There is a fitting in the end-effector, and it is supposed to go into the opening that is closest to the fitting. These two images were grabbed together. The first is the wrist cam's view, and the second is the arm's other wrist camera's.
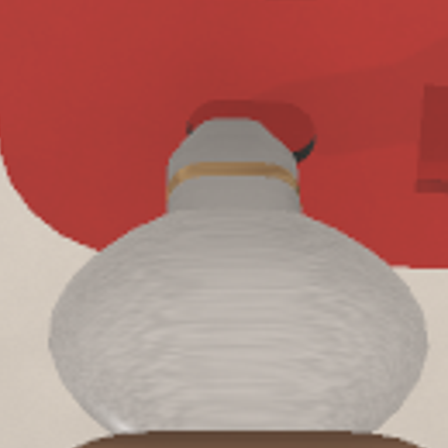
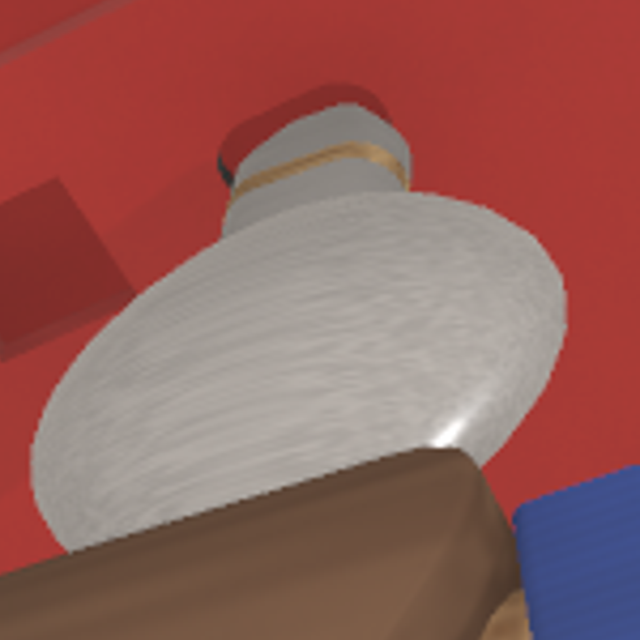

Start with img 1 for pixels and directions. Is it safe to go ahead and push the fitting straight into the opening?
Not yet. Swing the fitting's back end 6° to the left and 2° toward the viewer, pivoting on its tip. Twist it 2° anticlockwise, as seen from its back end. Move the fitting 2.5 mm to the right. Then guide it straight in.
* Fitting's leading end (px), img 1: [231, 136]
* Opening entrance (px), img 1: [251, 134]
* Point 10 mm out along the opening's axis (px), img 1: [245, 178]
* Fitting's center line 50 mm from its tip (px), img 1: [242, 417]
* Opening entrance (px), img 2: [303, 145]
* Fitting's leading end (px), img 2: [328, 136]
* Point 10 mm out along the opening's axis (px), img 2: [307, 201]
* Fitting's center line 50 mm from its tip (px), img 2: [272, 494]
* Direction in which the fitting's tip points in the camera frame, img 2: [0.11, -0.48, 0.87]
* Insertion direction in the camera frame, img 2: [-0.01, -0.48, 0.87]
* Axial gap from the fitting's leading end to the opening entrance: 0.6 mm
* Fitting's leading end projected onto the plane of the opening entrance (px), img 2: [328, 132]
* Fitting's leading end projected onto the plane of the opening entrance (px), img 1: [231, 134]
